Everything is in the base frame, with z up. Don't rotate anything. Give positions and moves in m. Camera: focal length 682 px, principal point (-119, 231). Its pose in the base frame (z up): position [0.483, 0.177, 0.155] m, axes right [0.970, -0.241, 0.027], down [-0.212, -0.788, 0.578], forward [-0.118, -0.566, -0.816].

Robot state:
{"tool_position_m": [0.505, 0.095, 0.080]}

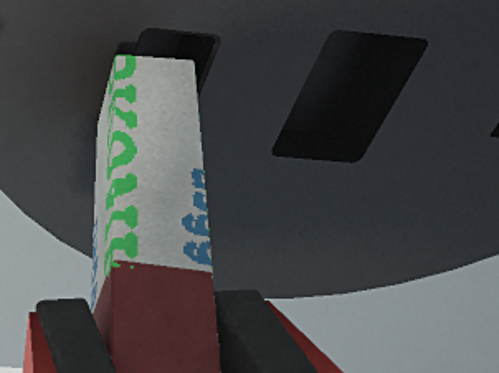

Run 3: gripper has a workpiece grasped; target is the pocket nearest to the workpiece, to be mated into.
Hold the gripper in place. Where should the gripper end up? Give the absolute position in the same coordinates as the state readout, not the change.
[0.505, 0.095, 0.080]
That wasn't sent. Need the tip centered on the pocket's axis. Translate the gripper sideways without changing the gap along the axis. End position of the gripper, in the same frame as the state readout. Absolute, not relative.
[0.511, 0.094, 0.080]
